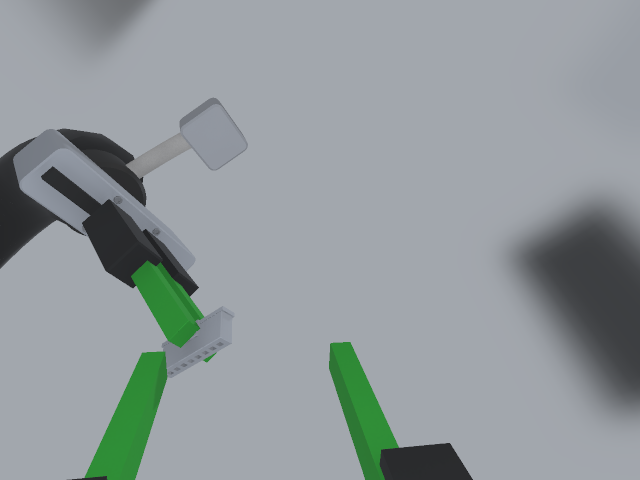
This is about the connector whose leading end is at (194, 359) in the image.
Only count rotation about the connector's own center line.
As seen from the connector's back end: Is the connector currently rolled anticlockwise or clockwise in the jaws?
Clockwise
